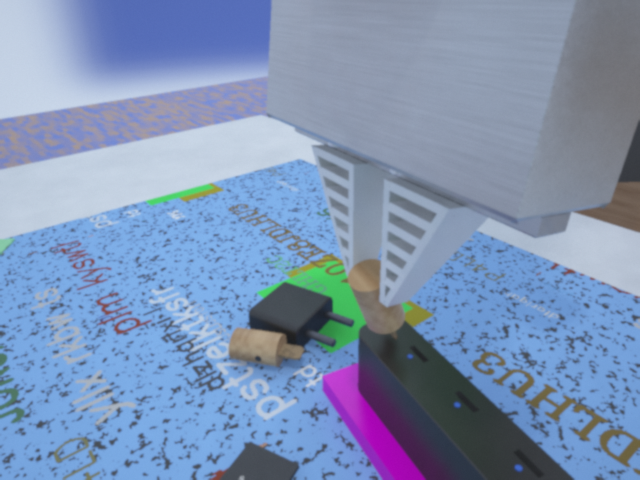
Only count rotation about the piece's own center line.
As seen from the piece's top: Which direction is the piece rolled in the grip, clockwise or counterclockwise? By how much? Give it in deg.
8° clockwise
